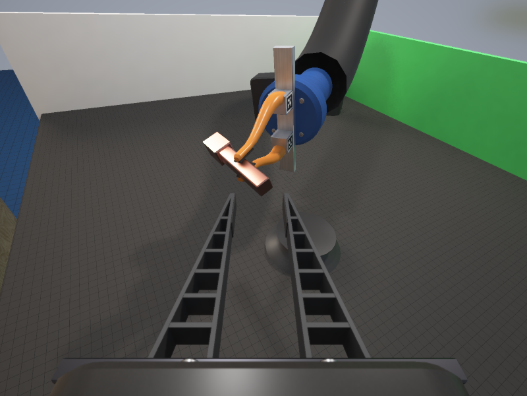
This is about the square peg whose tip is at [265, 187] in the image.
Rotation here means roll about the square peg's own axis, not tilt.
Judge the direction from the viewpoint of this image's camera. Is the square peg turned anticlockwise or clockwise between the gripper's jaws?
Anticlockwise

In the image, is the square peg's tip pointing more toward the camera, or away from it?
Toward
